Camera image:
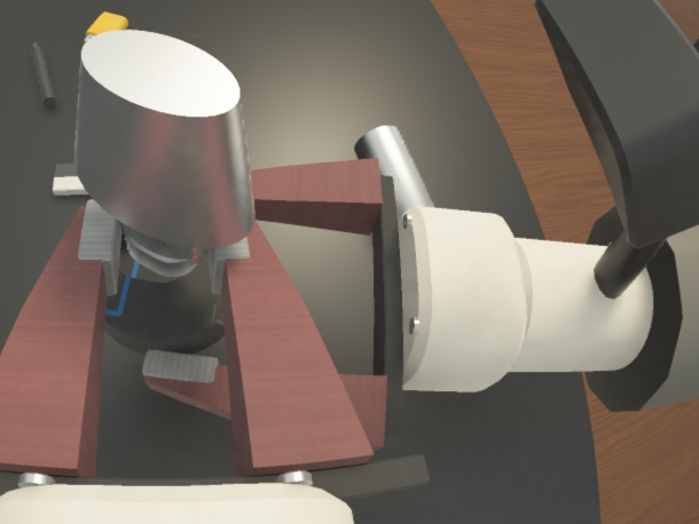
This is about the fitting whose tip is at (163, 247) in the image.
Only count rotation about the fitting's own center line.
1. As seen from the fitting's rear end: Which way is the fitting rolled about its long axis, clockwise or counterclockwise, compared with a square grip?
Clockwise

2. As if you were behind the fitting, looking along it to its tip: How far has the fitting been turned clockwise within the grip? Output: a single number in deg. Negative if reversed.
31

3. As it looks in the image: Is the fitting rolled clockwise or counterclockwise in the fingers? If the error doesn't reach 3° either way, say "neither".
Clockwise

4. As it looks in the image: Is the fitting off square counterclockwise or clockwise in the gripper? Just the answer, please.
Clockwise
